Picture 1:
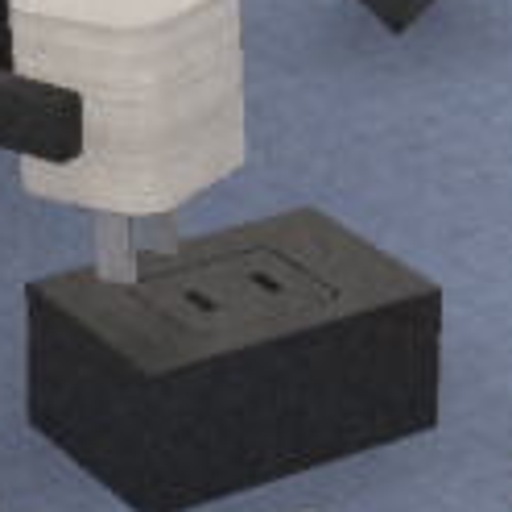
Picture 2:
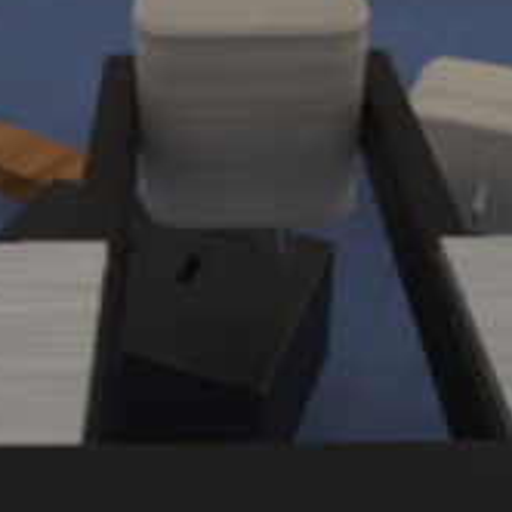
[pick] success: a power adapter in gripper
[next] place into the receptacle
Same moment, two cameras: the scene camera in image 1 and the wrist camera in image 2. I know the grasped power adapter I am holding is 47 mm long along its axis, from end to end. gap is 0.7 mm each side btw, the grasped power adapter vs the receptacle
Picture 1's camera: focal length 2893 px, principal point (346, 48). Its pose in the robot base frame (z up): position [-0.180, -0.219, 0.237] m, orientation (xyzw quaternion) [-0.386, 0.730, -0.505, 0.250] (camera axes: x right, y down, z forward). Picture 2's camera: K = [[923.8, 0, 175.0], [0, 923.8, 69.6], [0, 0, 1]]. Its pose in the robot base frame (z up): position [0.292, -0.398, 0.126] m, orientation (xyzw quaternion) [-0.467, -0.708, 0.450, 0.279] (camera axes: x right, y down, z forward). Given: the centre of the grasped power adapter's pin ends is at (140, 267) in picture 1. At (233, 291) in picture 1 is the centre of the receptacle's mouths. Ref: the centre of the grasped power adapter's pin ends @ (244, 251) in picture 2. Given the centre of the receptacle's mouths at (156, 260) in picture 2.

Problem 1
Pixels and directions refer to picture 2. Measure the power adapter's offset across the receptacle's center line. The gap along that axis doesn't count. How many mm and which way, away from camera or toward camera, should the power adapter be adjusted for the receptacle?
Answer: 8 mm away from the camera.
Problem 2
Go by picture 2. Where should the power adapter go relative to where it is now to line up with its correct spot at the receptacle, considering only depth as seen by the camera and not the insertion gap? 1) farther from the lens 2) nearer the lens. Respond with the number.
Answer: 1
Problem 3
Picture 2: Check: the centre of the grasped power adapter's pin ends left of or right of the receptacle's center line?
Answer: Right
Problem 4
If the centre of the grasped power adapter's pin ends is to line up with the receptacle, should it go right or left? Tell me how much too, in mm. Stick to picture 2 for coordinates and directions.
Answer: 15 mm left
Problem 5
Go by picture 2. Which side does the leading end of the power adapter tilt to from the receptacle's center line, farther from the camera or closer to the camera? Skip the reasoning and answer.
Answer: Farther
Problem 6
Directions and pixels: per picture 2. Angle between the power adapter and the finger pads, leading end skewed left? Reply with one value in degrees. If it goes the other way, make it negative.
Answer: 0
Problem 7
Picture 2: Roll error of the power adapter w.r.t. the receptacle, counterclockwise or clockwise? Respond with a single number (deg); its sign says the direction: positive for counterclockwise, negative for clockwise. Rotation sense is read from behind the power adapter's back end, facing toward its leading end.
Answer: 23
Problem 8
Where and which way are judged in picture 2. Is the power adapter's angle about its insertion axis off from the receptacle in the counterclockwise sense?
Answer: Yes.
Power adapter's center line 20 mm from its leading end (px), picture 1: (133, 150)
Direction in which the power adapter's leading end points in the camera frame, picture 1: [0.03, 0.94, 0.33]
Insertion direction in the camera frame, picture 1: [-0.02, 0.93, 0.36]
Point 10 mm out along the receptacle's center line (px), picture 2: (154, 212)
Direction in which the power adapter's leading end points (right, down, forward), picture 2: [0.03, 0.87, 0.50]
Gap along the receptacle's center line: 8 mm
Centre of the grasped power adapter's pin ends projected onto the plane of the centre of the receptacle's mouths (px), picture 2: (244, 290)
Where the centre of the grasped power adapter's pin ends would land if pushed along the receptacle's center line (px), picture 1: (140, 311)
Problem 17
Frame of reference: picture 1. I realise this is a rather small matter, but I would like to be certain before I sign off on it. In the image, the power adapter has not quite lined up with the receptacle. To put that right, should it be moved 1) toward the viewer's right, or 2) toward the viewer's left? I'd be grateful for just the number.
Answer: 1
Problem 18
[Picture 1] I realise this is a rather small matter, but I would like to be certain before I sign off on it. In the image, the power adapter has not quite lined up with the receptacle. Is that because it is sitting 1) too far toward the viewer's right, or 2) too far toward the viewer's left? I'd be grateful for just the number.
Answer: 2
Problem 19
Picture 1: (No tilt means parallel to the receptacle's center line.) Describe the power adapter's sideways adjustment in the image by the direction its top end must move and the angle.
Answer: Right, 3°
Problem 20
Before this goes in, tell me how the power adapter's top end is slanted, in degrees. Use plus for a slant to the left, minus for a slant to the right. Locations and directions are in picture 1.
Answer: +3°
